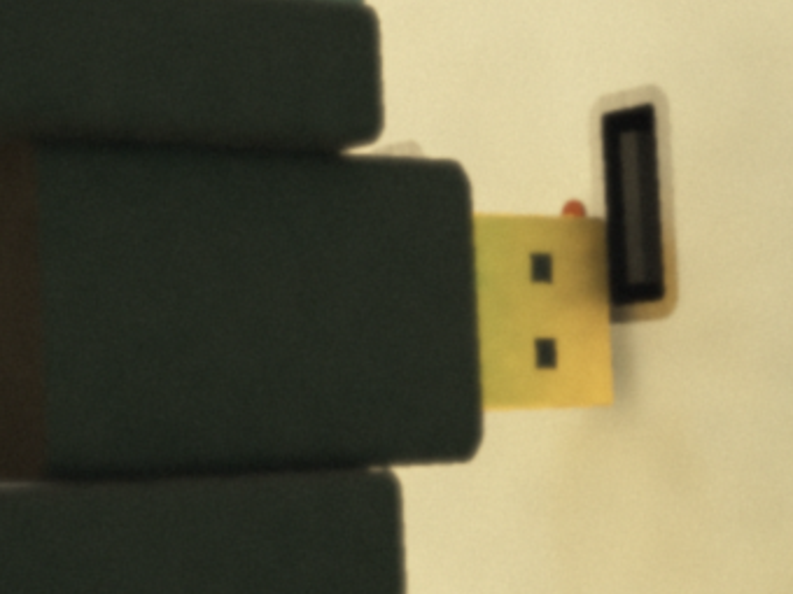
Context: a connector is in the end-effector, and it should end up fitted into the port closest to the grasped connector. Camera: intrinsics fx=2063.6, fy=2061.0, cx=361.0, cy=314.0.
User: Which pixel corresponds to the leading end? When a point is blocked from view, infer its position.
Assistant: (586, 313)
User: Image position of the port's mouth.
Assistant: (632, 205)
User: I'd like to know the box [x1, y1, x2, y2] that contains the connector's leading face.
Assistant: [558, 216, 616, 408]
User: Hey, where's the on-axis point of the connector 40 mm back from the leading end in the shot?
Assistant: (25, 313)
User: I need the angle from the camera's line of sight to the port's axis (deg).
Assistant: 46 deg
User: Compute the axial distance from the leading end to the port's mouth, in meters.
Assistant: 0.0011 m
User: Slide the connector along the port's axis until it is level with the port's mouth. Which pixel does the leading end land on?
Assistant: (599, 313)
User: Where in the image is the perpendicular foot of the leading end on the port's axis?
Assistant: (620, 204)
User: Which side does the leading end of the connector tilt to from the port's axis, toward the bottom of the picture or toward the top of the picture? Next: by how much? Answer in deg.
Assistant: 0 deg
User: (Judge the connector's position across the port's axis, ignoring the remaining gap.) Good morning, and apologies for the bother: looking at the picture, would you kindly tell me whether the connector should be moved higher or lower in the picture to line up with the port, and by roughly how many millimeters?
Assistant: Higher, by 6.9 mm
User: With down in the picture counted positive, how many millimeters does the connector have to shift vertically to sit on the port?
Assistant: -6.9 mm
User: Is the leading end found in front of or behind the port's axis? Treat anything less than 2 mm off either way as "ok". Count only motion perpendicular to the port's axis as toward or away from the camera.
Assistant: behind
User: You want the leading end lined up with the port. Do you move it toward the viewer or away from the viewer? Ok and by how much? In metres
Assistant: toward, 0.0029 m
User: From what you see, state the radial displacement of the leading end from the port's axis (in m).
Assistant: 0.0075 m
